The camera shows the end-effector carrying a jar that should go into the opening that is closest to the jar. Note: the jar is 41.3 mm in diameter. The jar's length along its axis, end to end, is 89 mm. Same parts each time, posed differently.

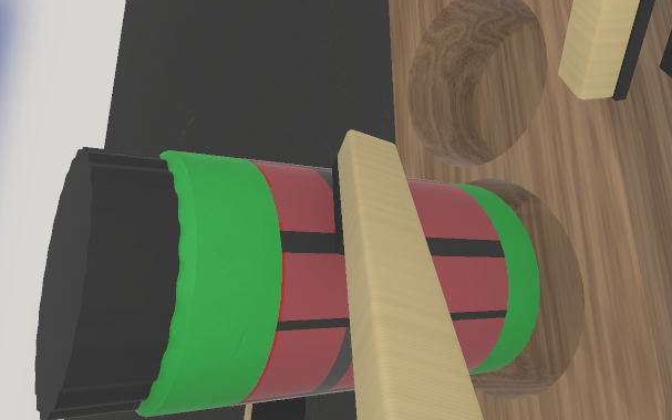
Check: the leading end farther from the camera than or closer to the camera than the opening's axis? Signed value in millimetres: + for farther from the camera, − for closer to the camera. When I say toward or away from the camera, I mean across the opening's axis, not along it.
2

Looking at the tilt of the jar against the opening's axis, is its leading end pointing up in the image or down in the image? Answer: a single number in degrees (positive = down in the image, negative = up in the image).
0

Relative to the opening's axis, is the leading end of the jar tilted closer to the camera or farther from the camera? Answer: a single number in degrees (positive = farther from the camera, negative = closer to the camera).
0

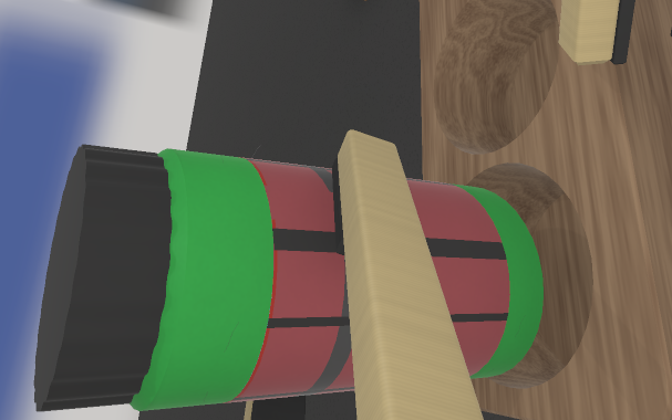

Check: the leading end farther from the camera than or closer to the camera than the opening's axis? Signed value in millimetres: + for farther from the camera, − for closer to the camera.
5

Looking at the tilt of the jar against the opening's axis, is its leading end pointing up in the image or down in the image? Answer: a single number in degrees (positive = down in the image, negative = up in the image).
-4

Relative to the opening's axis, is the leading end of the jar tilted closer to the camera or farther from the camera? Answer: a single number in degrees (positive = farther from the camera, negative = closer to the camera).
6

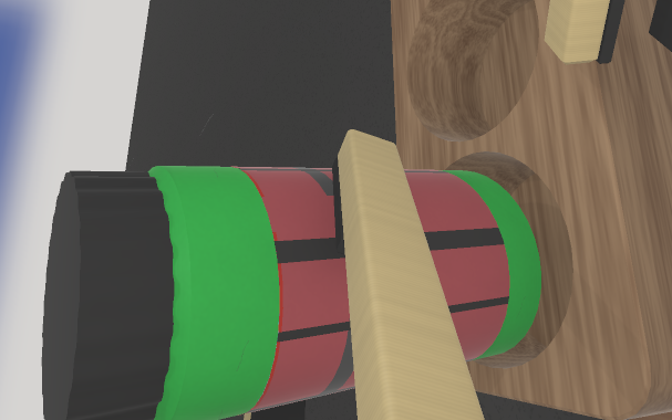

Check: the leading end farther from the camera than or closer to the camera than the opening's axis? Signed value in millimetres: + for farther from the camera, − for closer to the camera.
1

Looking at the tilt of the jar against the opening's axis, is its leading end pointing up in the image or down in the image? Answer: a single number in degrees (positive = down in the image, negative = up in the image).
-6

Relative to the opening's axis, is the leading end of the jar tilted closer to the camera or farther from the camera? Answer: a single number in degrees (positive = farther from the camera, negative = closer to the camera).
1

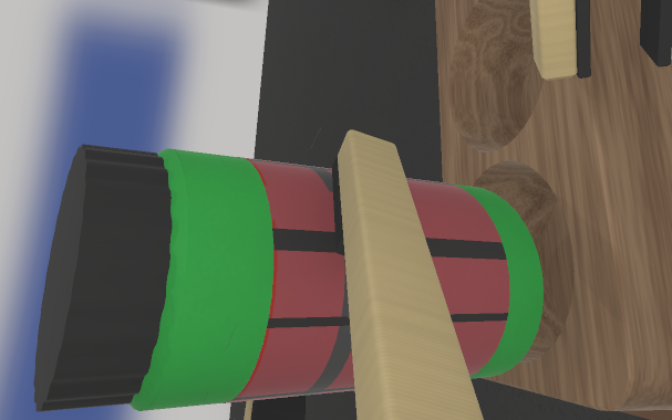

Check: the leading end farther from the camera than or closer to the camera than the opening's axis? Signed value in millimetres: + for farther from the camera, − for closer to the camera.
-7

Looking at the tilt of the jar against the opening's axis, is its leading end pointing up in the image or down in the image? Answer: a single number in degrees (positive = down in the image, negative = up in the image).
-1

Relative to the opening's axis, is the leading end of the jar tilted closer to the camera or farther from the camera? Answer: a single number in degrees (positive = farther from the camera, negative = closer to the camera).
13

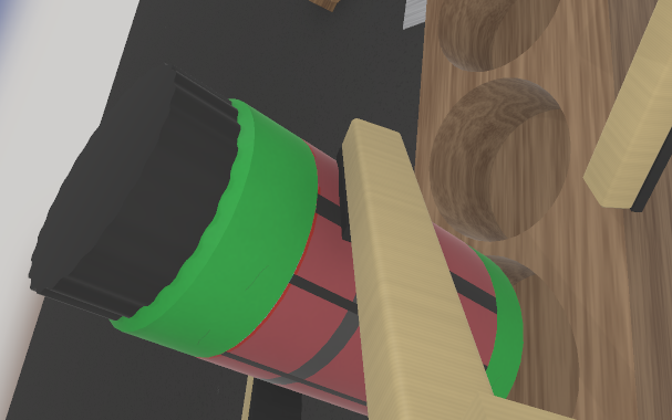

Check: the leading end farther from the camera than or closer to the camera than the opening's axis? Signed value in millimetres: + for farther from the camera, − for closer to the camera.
-4

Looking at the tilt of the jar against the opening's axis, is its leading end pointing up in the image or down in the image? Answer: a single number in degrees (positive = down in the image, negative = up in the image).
11

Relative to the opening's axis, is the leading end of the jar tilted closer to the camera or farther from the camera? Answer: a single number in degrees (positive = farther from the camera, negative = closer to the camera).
4

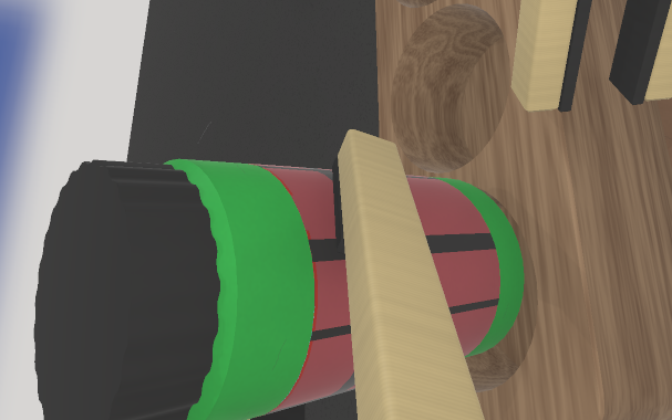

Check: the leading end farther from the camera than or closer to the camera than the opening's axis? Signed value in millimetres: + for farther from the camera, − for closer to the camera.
-2

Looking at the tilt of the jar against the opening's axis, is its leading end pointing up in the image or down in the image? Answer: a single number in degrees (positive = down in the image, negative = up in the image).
-4

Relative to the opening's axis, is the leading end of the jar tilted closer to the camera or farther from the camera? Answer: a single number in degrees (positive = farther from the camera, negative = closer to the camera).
11
